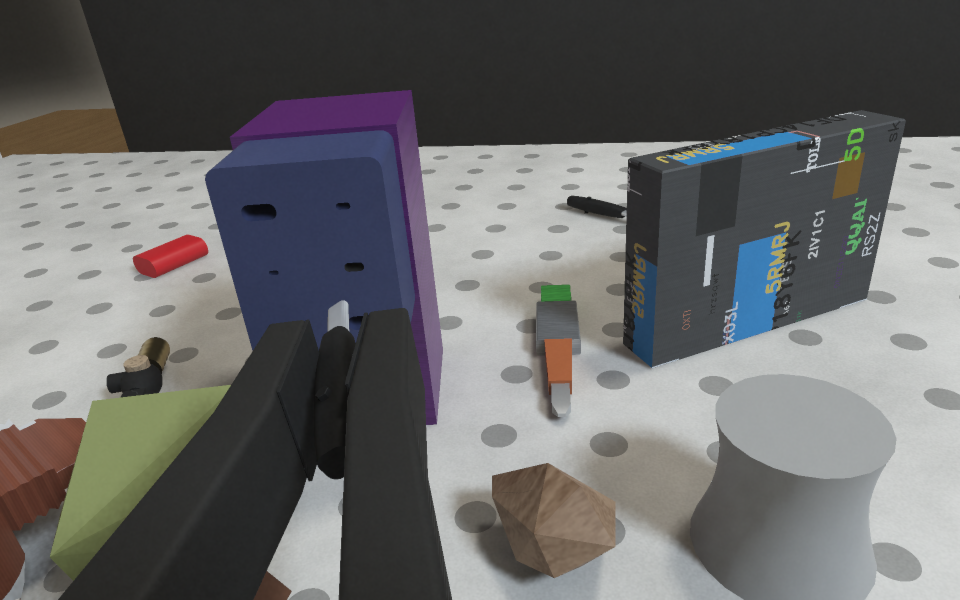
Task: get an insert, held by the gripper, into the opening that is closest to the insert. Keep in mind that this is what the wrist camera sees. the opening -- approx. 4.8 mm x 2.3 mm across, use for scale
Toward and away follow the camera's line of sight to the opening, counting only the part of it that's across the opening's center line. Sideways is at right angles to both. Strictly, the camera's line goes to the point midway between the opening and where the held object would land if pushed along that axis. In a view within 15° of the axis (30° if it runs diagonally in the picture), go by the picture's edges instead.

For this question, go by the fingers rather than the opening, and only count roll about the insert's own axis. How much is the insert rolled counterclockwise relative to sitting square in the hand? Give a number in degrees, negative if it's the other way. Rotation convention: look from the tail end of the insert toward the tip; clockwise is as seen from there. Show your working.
Across its tip, its midline runs from (329, 313) to (347, 301)
Square in the fingers, that would run from (327, 310) to (349, 305)
So it's rolled about 24° counterclockwise
Answer: 24
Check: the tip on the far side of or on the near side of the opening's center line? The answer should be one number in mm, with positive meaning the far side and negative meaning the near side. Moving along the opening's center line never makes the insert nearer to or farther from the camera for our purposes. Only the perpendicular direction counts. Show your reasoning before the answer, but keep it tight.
Tip at (338, 307), opening at (354, 267)
Gap along the axis ≈ 26.0 mm
Pushed straight in, it lands at (357, 255)
Its miss has a component of 11.9 px to the near side
Scale that way ≈ 3.71 px/mm
Offset = 11.9 / 3.71 = 3.2 mm
Answer: -3.2
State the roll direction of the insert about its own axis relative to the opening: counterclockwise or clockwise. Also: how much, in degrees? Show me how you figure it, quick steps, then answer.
Across its tip, its midline runs from (329, 313) to (347, 301)
Matched to the opening, that would run from (327, 309) to (349, 306)
So it's rolled about 27° counterclockwise
Answer: 27° counterclockwise
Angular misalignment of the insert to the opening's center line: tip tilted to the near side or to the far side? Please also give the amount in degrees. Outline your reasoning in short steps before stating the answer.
If it were straight, the insert would be seen about 31° from end-on
It's seen about 27° from end-on
Its tail end leans 31 - 27 = 4° to the near side, so its tip points to the far side
Answer: 4° to the far side
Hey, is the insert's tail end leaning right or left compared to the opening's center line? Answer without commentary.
right
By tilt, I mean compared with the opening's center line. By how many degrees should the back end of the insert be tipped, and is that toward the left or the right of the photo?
9°, toward the left.
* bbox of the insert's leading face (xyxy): [327, 299, 348, 315]
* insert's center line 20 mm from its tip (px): (338, 358)
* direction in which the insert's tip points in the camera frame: [-0.19, -0.45, 0.87]
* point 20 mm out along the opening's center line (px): (339, 306)
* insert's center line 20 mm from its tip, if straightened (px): (317, 361)
